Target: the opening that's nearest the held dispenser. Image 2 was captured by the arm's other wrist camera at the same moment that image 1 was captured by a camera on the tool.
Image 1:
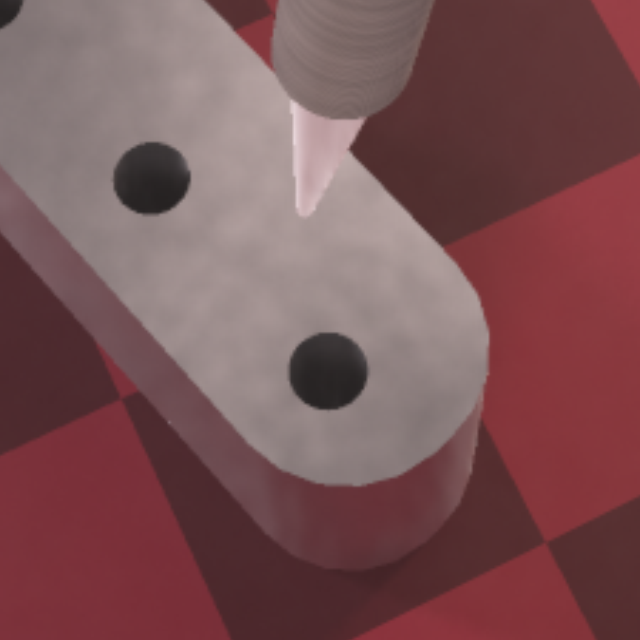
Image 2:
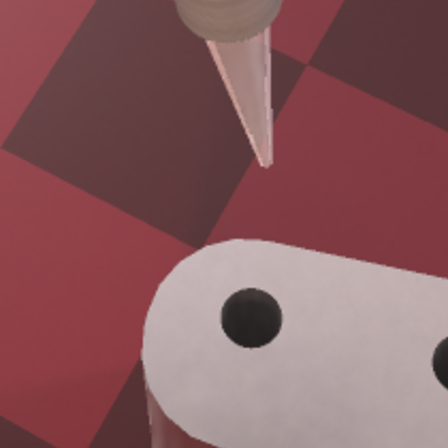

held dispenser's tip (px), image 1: (305, 208)
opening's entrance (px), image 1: (328, 371)
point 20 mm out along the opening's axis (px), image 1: (323, 299)
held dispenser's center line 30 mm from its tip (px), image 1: (340, 61)
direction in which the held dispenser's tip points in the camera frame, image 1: [-0.11, 0.36, 0.93]
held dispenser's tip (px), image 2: (265, 161)
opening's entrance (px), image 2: (251, 317)
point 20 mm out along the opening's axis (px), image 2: (254, 250)
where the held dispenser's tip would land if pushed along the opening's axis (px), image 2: (258, 313)
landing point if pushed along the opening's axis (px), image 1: (317, 370)
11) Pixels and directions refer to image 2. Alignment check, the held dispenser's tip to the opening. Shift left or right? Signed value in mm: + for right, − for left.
-0.7
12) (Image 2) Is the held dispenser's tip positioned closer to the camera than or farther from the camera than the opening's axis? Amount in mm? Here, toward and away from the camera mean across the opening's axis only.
farther, 0.5 mm
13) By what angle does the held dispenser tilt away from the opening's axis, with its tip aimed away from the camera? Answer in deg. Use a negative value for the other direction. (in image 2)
1
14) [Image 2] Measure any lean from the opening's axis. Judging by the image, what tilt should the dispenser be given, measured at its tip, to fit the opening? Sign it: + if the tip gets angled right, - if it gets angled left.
-6°
